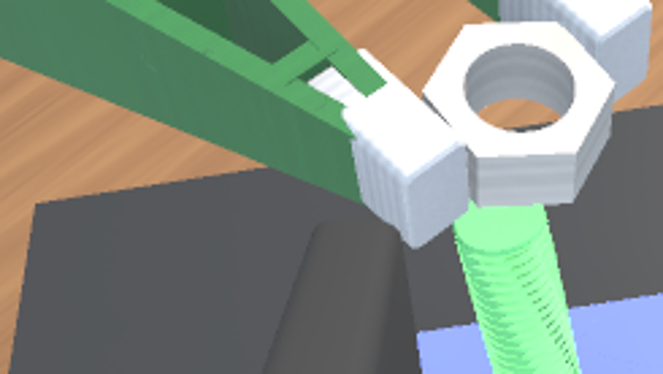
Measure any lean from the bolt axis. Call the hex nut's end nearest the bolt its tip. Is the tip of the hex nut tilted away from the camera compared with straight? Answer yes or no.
yes
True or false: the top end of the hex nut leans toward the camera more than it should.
True
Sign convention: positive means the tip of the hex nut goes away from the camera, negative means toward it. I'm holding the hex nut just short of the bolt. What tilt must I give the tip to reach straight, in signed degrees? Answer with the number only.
-11
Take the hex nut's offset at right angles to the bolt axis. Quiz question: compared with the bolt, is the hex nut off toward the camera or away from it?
Away from it
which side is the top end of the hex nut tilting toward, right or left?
right
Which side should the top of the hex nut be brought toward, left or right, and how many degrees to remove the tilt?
Left, 8°
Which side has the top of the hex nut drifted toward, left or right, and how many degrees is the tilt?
Right, 8°
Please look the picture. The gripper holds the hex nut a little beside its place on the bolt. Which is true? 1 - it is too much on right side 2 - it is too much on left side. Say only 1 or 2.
1
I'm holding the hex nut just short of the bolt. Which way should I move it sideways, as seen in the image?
Left.
